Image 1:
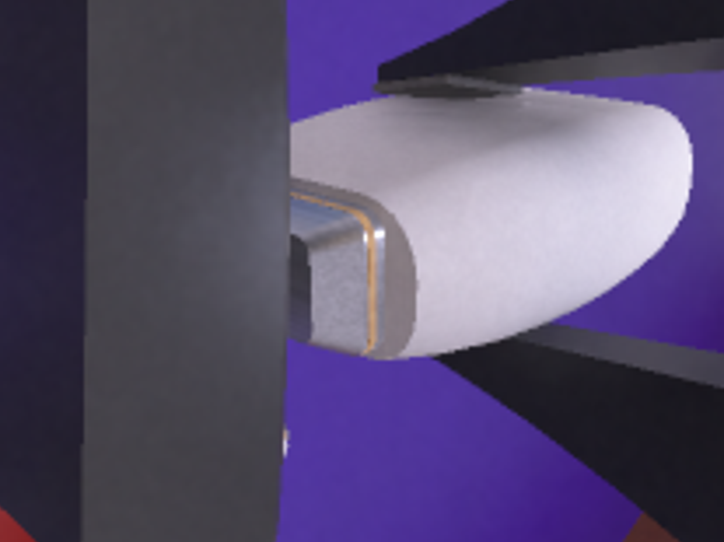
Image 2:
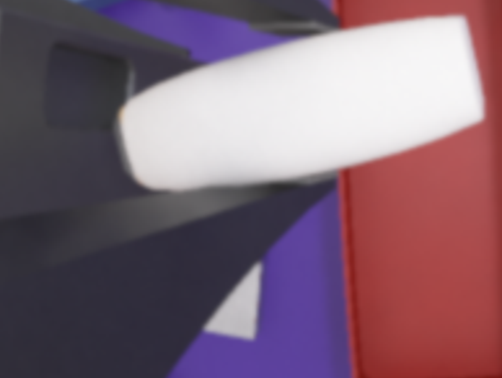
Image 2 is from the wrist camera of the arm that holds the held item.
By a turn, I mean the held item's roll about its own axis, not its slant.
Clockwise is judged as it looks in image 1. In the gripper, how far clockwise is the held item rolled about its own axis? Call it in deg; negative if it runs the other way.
9
